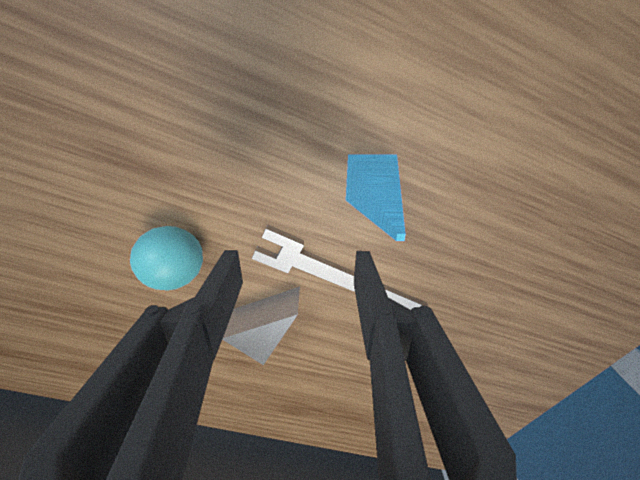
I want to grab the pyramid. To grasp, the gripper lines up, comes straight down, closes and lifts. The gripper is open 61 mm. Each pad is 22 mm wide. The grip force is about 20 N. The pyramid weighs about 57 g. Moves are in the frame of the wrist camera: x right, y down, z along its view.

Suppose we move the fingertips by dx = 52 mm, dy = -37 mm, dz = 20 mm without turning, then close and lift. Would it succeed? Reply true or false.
true

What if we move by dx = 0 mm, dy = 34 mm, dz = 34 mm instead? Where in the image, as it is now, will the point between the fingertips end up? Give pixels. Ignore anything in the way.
[301, 315]

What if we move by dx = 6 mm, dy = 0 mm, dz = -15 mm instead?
[307, 270]

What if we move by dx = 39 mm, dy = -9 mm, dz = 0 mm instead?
[370, 250]

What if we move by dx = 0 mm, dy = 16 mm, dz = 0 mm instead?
[297, 297]
